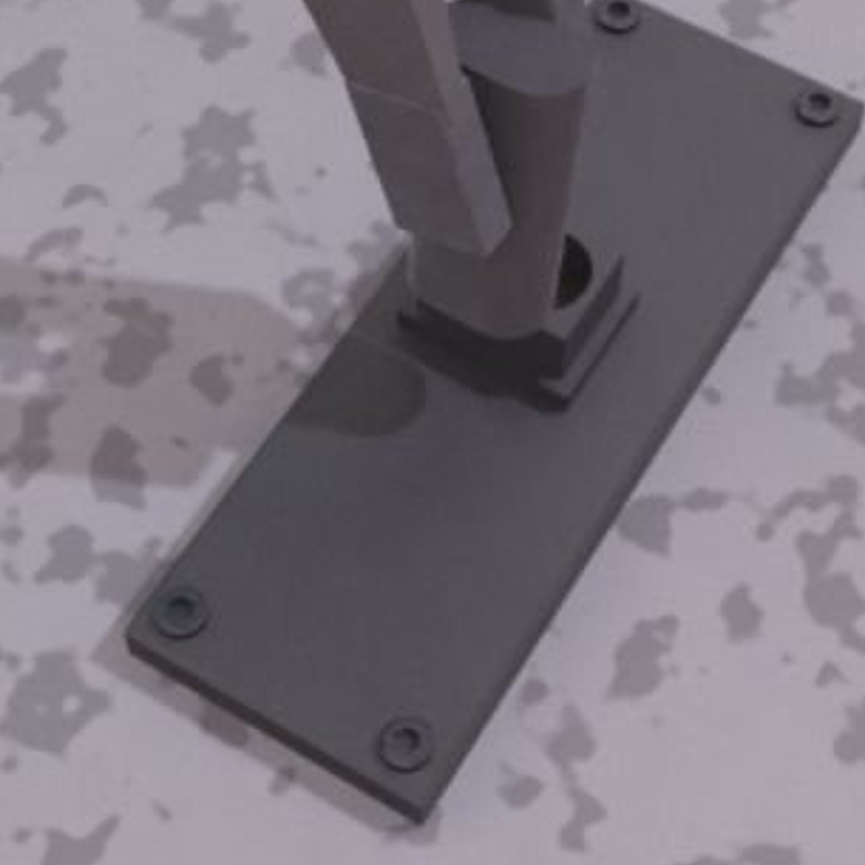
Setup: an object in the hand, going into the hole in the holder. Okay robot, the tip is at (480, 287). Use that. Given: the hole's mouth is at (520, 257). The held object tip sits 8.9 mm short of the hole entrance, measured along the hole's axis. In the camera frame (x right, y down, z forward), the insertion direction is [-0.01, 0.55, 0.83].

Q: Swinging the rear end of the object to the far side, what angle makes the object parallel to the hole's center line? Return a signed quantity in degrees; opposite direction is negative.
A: -9

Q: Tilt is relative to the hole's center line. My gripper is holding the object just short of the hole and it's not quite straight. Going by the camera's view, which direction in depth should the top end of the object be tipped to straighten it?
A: Toward the camera

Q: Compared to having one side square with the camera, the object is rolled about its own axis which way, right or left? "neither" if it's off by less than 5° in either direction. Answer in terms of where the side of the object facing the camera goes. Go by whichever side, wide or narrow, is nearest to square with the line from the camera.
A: left

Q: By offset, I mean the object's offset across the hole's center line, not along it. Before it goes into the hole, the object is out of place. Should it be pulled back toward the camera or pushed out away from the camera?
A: Pushed out

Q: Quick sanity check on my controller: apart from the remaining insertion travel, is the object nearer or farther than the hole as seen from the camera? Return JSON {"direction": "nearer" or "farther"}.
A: {"direction": "nearer"}

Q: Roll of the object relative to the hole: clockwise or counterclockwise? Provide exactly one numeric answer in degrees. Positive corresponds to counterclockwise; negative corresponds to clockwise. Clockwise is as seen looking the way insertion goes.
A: -1

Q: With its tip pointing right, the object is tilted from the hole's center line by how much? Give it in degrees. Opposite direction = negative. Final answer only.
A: -4

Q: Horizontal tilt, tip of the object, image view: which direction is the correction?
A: Right

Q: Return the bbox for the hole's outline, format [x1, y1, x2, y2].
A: [448, 205, 592, 310]

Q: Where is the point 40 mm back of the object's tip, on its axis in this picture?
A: (511, 57)

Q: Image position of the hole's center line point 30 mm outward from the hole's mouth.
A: (526, 122)

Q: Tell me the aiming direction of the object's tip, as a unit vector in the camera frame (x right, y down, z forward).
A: [-0.09, 0.67, 0.74]

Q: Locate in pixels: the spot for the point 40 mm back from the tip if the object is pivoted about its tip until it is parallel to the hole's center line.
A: (483, 97)

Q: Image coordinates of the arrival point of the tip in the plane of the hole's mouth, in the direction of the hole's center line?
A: (479, 324)

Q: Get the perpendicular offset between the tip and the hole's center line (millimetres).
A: 11.8 mm
